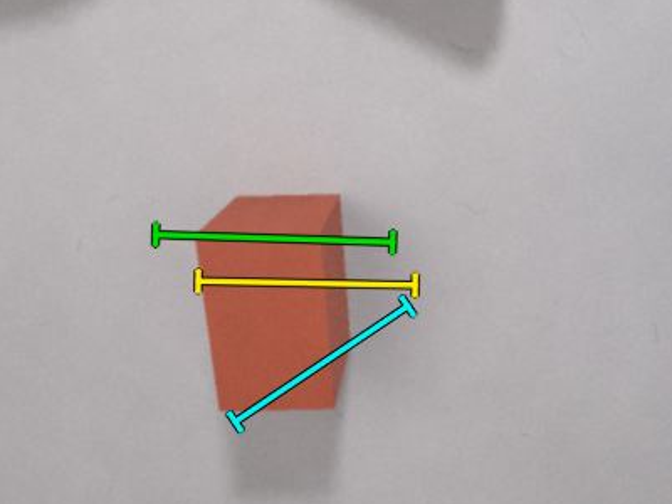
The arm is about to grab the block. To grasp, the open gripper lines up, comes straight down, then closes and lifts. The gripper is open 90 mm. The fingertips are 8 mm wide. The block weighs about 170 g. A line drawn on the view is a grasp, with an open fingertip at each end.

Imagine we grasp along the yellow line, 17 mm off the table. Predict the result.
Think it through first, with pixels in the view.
Open fingertips: (198, 281) and (415, 285)
Way in: clear.
The fingers overlap it by 47 mm from their tips.
Width at the pads: 42 mm
Once gripped, the pads press on it head-on.
Weight: about 170 g
Center of mass: (282, 297), 1 mm horizontally from the middle of where it's gripped
The pads can hold that.
Answer: It's held firmly, and lifts cleanly.
